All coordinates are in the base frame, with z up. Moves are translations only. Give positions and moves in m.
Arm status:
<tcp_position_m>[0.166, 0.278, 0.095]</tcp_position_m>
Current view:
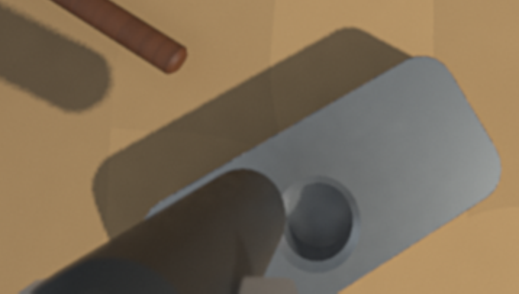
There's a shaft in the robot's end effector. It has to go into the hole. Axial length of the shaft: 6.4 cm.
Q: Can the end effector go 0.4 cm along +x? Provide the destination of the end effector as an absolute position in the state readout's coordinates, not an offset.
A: [0.170, 0.278, 0.095]
